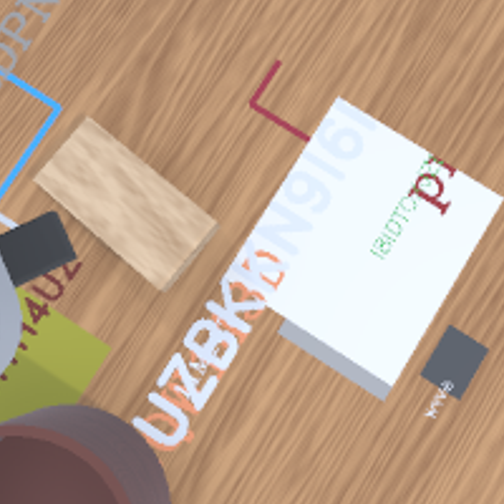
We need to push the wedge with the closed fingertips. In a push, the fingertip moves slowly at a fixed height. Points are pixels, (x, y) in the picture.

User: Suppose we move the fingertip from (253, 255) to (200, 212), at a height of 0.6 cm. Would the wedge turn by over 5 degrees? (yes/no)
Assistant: yes

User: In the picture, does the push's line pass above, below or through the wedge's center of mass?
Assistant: Above it

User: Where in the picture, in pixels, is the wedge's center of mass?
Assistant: (141, 215)

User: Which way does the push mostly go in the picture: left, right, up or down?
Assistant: left
